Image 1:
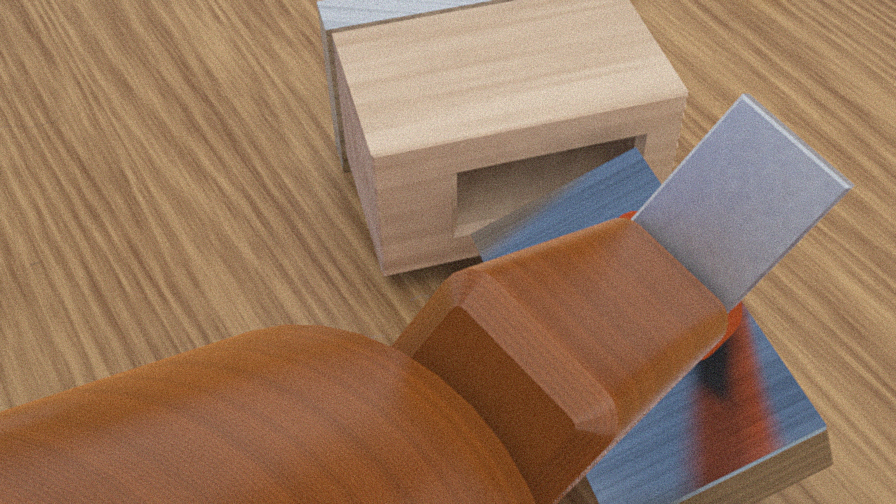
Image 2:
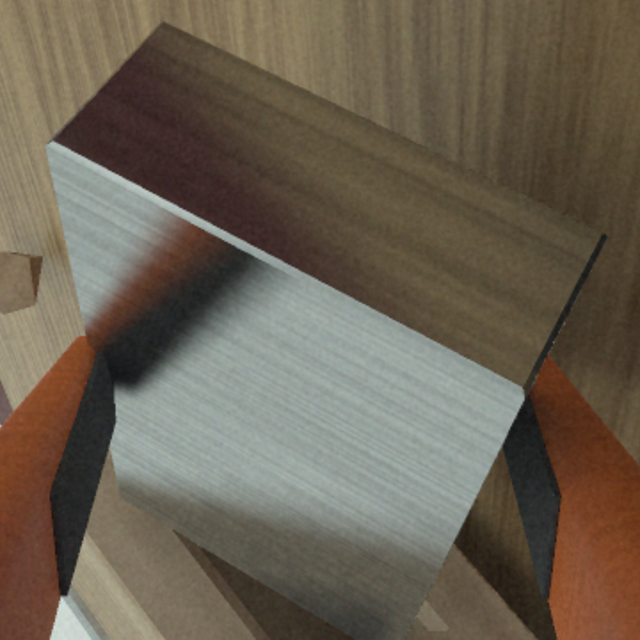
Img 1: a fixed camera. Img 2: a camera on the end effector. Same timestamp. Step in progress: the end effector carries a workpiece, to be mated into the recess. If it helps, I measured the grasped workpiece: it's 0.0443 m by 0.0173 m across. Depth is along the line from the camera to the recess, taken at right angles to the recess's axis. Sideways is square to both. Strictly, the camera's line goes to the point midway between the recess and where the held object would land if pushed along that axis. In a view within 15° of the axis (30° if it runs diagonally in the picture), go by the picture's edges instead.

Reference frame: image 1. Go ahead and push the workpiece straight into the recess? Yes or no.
No. Swing the workpiece's tail end 4° left, pivoting on its tip. Roll it 20° clockwise, as seen from its tail end. Then push it straight in.

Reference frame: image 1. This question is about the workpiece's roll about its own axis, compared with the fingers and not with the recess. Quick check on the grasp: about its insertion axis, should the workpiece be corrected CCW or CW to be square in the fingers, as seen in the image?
CCW

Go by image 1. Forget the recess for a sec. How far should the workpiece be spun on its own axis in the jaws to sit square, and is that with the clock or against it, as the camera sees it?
30 degrees against the clock

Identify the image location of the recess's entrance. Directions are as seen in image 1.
(548, 186)

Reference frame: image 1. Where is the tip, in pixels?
(561, 210)

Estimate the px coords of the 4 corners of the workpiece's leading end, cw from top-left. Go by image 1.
(472, 233), (633, 148), (647, 189), (493, 269)

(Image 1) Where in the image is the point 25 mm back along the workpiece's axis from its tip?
(603, 283)

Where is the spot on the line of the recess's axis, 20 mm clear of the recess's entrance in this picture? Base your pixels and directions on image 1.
(575, 244)

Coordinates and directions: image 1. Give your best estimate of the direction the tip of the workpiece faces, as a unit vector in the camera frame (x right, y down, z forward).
[-0.31, -0.69, 0.65]

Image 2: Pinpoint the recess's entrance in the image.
(282, 544)

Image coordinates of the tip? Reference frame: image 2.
(284, 526)

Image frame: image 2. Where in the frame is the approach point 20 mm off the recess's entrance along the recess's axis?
(297, 499)

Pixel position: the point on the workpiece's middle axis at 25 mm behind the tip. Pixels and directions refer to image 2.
(292, 458)

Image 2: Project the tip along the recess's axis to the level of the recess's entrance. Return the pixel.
(278, 546)

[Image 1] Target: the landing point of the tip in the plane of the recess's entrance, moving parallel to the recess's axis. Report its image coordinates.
(549, 184)

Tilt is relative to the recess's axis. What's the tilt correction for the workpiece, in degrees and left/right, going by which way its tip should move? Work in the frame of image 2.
4° left

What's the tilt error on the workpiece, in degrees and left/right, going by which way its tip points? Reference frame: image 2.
4° right
